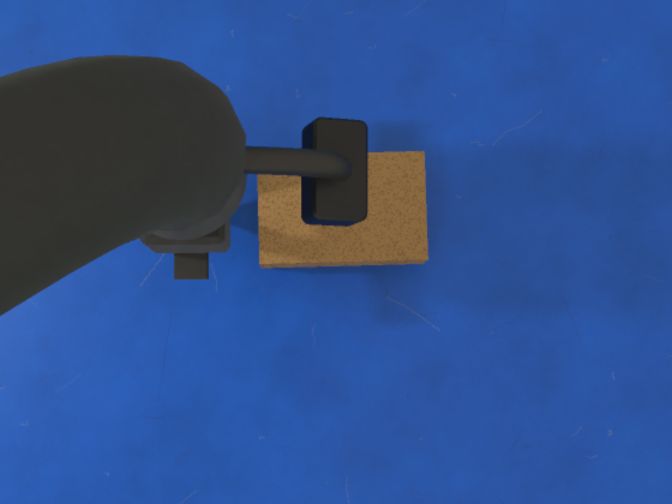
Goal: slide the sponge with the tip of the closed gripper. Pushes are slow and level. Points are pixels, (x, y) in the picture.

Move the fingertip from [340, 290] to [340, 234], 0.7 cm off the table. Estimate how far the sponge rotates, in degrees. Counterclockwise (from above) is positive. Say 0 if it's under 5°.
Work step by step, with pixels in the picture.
In the picture, it goes mostly up.
The center of mass is at [341, 210].
The push's line passes through the center of mass.
Pushing up, through the center of mass, slides it with almost no turn.
Answer: 0
